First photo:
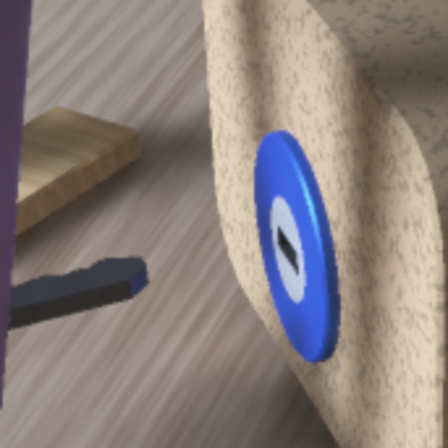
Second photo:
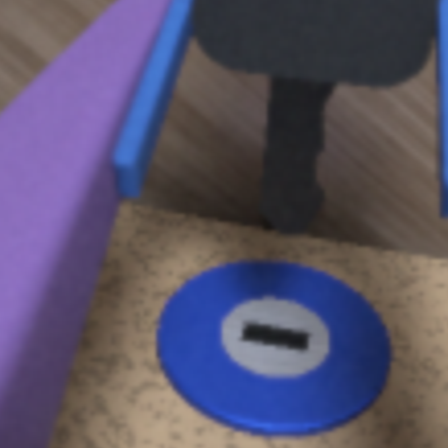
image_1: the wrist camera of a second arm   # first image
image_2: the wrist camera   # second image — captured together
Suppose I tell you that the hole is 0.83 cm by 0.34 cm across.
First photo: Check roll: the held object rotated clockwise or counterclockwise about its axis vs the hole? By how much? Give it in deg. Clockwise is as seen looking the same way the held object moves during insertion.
2° counterclockwise

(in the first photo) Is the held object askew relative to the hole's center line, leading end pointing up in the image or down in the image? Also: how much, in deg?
3° up
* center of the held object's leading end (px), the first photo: (145, 269)
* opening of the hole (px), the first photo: (288, 249)
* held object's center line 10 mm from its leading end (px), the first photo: (67, 289)
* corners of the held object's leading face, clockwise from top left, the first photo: (140, 256), (146, 264), (149, 283), (143, 275)
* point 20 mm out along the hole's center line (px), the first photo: (135, 279)
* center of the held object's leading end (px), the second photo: (292, 228)
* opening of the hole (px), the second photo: (275, 336)
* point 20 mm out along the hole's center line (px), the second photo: (295, 213)
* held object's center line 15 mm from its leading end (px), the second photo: (304, 115)
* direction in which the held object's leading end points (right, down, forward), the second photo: [-0.10, 0.88, 0.47]
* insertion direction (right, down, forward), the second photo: [-0.14, 0.85, 0.51]
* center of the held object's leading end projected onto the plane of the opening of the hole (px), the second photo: (274, 342)
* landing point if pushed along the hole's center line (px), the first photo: (287, 242)
